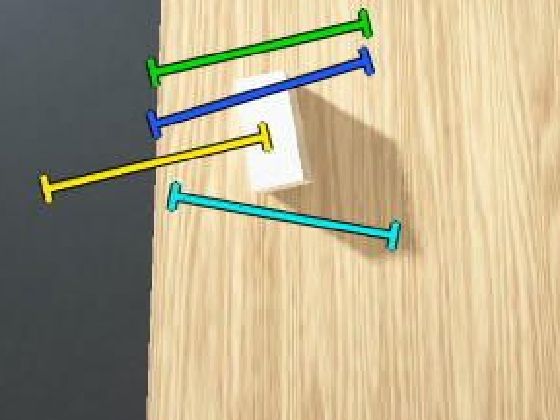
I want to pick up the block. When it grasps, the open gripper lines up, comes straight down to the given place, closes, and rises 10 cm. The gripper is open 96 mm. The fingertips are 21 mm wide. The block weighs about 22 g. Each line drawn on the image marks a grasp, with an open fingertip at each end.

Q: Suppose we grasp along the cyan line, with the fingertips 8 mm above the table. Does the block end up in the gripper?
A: No.
